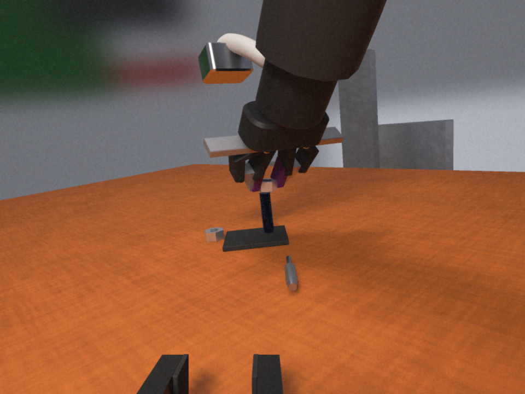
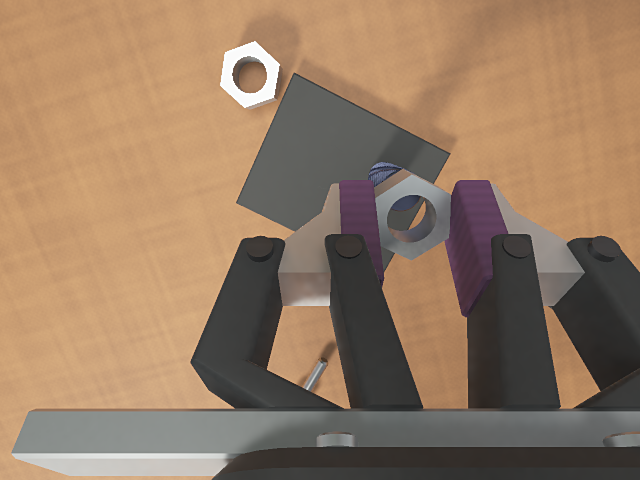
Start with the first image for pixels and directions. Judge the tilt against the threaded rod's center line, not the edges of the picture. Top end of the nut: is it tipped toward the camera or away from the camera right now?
toward
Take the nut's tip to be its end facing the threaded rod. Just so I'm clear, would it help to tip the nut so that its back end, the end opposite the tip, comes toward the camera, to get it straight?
No
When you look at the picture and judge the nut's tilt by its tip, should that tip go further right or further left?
The tip should go further right.
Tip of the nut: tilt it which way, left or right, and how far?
5° to the right
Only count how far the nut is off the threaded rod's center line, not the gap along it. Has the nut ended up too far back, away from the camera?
No
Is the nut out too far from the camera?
No
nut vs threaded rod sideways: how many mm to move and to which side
1.8 mm, left
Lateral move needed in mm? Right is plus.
-1.8 mm
